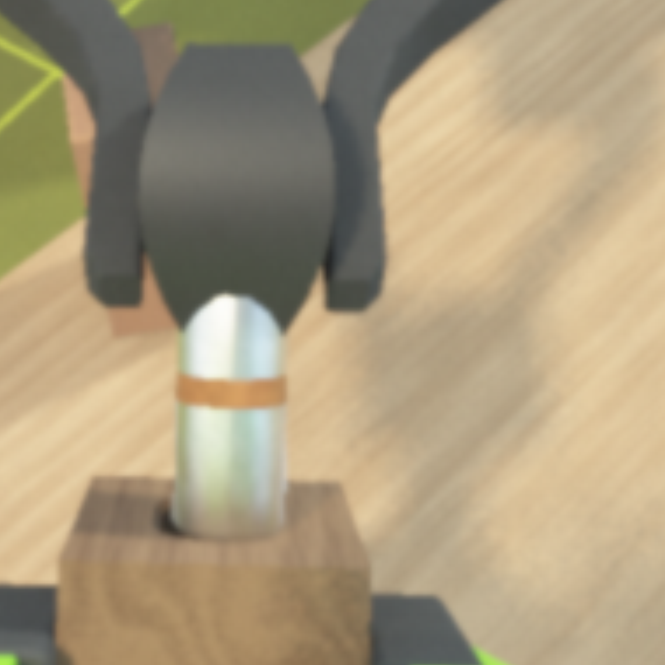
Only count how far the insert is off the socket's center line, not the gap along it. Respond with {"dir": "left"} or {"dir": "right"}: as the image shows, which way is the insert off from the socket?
{"dir": "right"}
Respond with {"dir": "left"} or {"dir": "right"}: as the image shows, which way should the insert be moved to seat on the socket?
{"dir": "left"}
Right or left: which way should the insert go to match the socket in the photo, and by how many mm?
Left, 1.0 mm
